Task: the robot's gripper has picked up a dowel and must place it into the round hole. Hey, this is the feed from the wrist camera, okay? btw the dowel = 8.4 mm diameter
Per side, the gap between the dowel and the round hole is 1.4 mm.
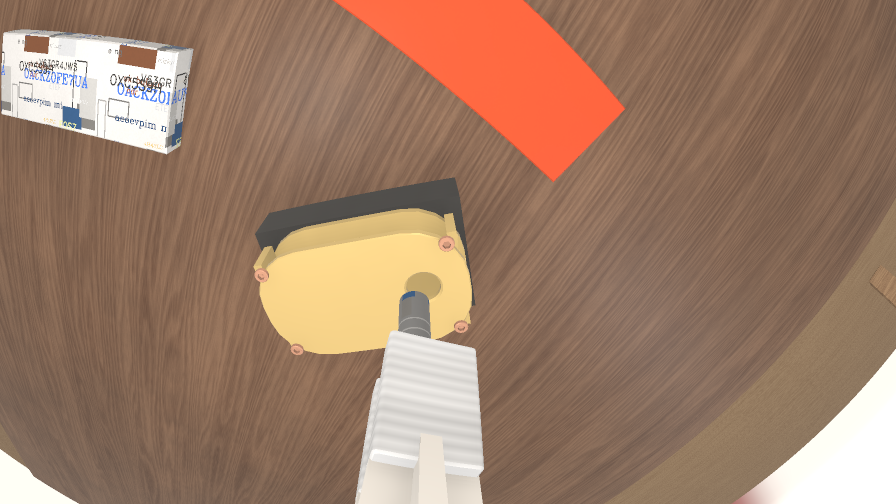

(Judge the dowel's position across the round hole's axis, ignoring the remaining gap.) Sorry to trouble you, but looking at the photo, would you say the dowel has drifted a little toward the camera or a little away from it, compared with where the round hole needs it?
toward
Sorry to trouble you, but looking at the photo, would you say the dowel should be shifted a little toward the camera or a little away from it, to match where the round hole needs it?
away
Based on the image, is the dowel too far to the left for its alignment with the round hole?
Yes
